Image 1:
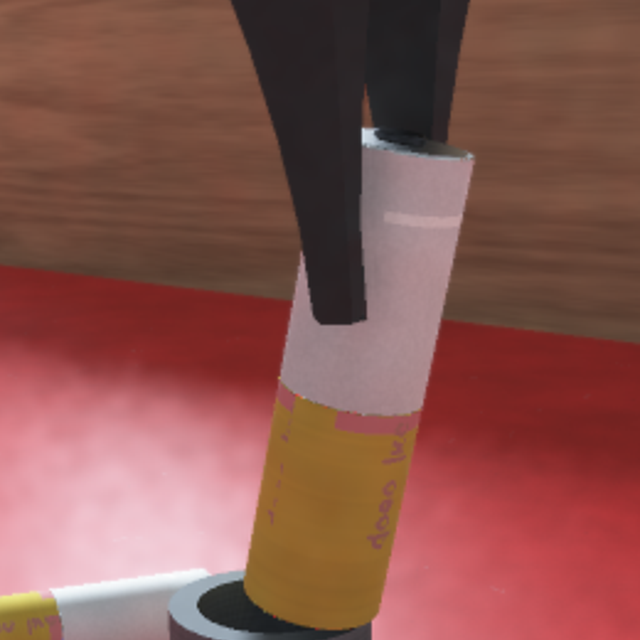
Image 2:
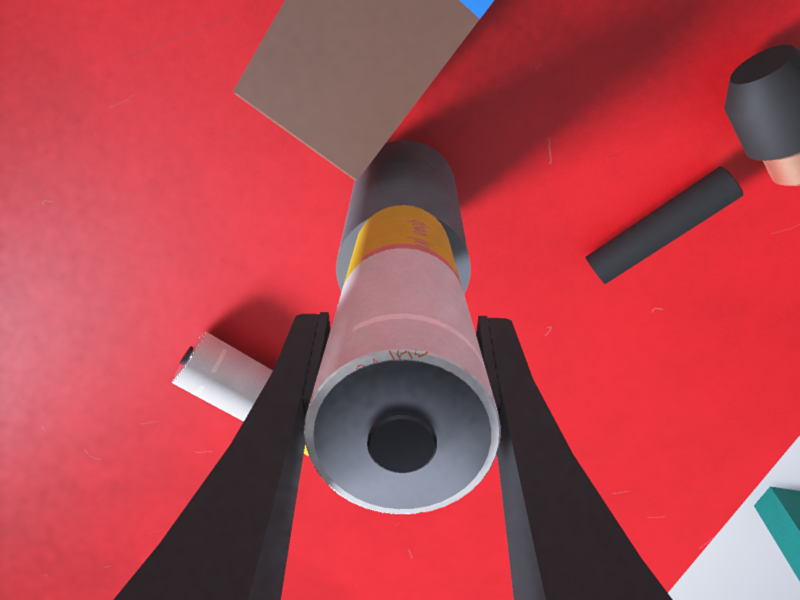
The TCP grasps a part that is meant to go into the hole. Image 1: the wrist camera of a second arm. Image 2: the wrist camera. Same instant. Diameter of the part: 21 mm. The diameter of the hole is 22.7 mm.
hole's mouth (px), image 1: (270, 604)
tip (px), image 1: (311, 595)
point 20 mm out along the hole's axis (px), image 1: (270, 479)
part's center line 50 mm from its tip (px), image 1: (372, 280)
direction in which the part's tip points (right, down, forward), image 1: [-0.16, 0.95, 0.26]
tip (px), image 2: (402, 251)
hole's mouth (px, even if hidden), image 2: (403, 272)
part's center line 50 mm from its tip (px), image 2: (402, 353)
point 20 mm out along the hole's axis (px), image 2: (402, 322)
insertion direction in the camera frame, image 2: [0.03, -0.55, 0.84]
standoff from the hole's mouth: 0.0026 m
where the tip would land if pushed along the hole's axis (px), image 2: (402, 246)
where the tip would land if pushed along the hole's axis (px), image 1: (310, 612)

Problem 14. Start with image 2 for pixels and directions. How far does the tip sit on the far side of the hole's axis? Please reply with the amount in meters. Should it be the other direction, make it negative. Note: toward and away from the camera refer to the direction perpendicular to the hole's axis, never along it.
-0.0070

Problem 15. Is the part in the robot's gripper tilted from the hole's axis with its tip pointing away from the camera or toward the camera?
away

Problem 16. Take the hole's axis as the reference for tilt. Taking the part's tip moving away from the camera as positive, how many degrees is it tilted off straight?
11°

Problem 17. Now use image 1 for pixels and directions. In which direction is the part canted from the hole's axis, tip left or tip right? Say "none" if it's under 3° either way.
left
